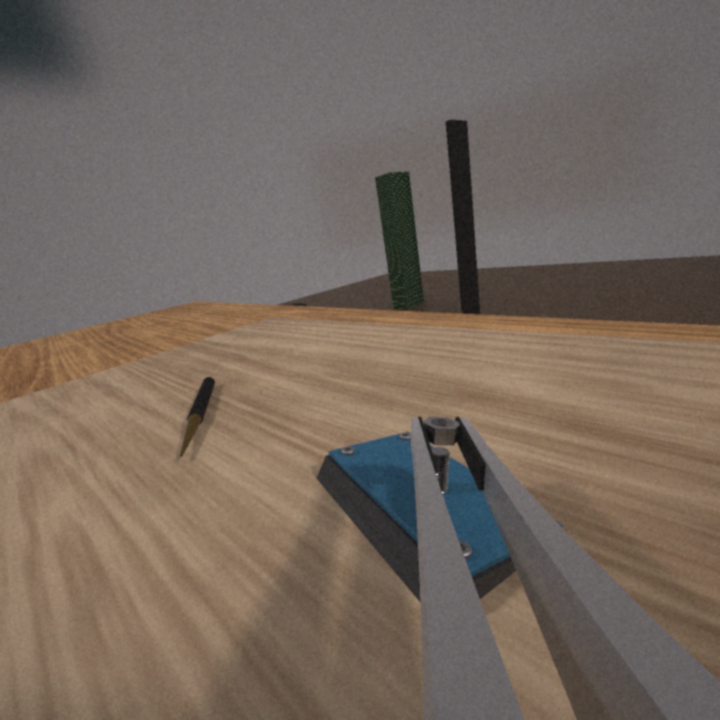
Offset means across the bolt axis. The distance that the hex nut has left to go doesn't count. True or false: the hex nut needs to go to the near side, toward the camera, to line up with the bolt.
False
